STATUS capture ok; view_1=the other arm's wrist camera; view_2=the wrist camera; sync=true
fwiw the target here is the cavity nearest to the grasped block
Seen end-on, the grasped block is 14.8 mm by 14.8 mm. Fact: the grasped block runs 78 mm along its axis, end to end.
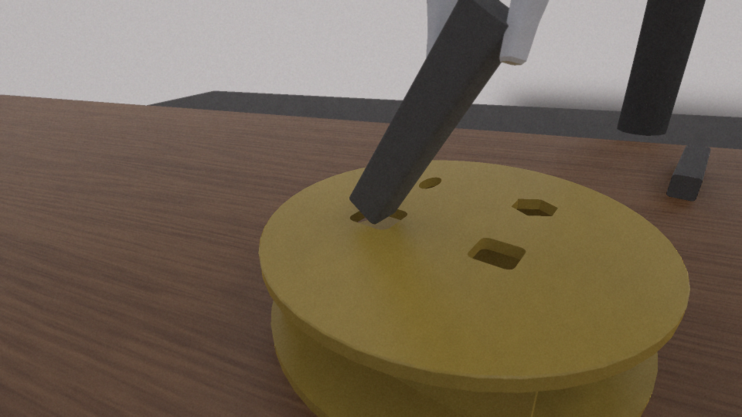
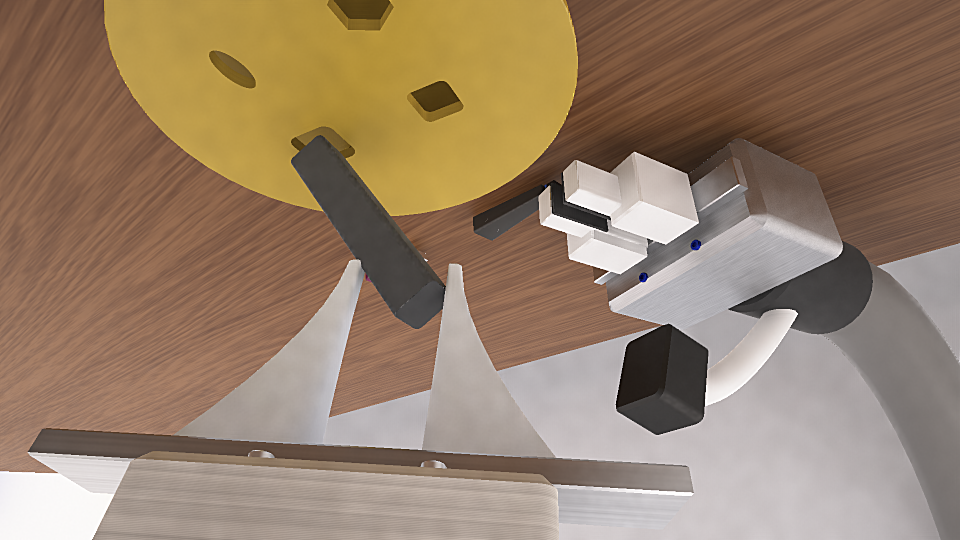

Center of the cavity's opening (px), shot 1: [378, 215]
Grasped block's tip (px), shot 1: [372, 204]
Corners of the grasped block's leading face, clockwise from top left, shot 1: [346, 197], [372, 185], [397, 211], [372, 226]
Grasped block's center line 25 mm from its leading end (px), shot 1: [401, 158]
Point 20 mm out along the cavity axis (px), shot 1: [377, 166]
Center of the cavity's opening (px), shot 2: [323, 147]
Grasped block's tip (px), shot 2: [317, 159]
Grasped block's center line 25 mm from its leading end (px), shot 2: [346, 198]
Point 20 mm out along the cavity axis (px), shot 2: [319, 193]
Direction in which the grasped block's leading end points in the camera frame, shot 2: [-0.55, -0.64, 0.54]
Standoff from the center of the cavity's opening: 4 mm
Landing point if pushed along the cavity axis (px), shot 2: [318, 149]
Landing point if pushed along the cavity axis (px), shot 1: [372, 214]
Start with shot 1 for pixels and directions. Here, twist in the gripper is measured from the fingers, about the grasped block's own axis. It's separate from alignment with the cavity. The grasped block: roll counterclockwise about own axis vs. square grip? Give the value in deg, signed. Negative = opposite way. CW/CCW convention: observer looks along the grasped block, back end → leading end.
+26
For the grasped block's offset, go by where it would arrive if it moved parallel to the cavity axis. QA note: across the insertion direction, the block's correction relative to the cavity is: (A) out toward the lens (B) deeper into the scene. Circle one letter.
A
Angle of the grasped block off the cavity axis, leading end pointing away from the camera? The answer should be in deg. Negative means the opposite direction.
+23
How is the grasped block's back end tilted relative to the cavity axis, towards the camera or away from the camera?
Towards
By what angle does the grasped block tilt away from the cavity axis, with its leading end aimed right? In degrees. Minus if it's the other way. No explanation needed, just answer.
-24
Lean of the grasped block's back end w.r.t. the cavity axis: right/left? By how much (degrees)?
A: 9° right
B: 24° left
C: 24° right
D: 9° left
C
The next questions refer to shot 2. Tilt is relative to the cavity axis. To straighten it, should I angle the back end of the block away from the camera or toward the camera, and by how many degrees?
Away from the camera, 22 degrees
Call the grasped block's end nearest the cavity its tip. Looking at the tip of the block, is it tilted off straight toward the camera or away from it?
Away
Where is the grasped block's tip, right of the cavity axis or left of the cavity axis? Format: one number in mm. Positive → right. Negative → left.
-2
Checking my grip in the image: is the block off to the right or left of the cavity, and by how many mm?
Left, 2 mm
